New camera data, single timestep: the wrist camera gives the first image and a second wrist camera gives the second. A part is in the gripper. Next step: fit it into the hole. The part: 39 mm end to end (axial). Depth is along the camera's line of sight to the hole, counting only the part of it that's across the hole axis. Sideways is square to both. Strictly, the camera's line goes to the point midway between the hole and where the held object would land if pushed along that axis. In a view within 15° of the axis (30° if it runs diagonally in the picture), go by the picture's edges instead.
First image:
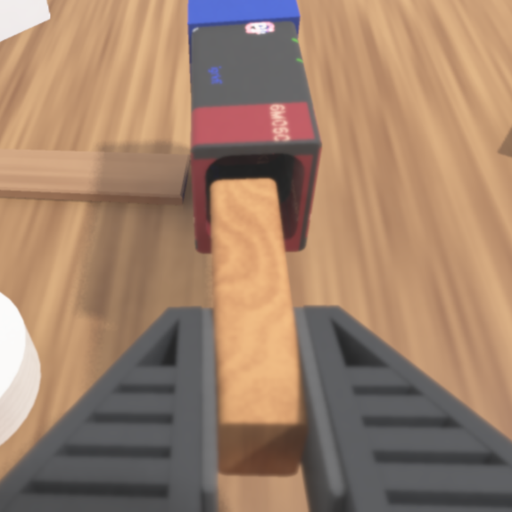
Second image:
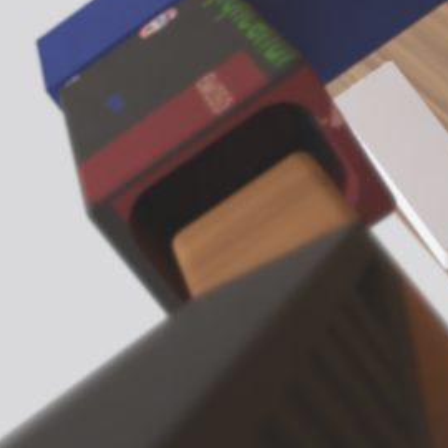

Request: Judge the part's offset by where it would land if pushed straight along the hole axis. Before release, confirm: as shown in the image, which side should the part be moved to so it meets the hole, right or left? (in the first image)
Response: Right
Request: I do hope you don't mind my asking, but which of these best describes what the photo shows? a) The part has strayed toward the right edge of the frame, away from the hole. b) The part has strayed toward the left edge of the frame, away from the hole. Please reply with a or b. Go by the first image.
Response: b
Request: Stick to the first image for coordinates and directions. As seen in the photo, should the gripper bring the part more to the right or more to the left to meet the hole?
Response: It should bring it more to the right.
